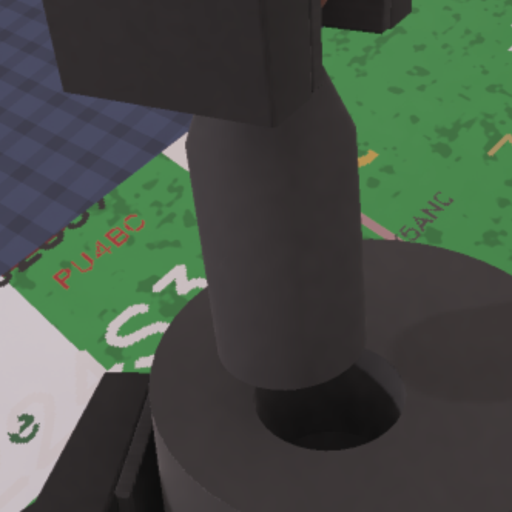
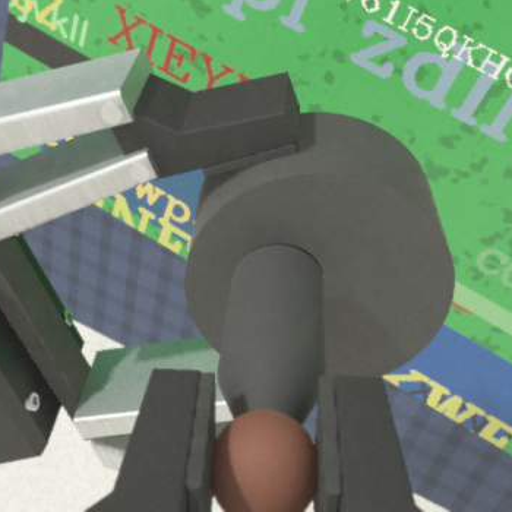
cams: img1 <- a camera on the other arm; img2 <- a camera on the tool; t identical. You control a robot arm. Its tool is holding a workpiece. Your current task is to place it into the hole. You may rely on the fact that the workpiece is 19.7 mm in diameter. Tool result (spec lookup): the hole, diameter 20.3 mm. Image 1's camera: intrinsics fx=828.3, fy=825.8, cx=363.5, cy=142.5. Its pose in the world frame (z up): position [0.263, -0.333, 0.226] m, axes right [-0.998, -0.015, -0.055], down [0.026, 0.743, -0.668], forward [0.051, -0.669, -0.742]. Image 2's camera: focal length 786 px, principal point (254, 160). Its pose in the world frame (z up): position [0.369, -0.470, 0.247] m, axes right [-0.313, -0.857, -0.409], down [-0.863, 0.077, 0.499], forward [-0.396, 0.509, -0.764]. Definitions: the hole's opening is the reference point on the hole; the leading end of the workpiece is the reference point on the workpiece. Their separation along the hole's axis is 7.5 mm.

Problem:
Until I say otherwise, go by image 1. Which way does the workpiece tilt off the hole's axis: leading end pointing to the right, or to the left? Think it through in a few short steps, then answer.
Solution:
Leading end at (293, 339)
20 mm back along its center line: (279, 209)
If it were straight, that would be at (288, 208)
The difference has a component of 9.2 px to the left
At about 8.31 px/mm, that's 9.2 / 8.31 = 1.1 mm
Its back end leans asin(1.1 / 20) = 3° that way, so its leading end points to the right
Final answer: Right
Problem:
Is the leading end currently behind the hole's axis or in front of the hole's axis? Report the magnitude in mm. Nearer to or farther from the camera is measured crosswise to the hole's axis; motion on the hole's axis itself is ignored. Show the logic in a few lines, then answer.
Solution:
Image 1: leading end at (293, 339), hole at (330, 392)
Image 2: leading end at (278, 282), hole at (279, 280)
Let g be the gap along the axis, d the offset away from image 1's camera, and s the offset to the right in image 1
s ≈ -4.7 mm
In image 1 it looks 6.8 mm out along the axis: 0.73 g + 0.68 d + 0.02 s = 6.8
In image 2 it looks -0.1 mm across the axis (right is positive): 0.91 d + 0.41 s = -0.1
Solving: g = 7.6 mm, d = 2.0 mm
Final answer: Behind, 2.0 mm
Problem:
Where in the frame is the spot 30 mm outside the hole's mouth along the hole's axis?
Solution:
(328, 197)
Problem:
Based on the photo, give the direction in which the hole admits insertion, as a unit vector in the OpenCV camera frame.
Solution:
[-0.01, 0.90, 0.44]
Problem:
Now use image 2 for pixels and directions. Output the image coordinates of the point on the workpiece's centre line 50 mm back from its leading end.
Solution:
(264, 465)
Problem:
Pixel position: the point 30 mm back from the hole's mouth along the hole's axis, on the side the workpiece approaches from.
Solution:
(277, 375)
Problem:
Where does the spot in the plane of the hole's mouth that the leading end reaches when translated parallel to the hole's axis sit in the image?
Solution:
(278, 261)
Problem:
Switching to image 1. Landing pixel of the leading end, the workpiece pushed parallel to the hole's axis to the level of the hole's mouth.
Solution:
(294, 383)
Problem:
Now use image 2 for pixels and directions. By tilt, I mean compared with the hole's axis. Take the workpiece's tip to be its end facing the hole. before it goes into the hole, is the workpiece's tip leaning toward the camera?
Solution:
no
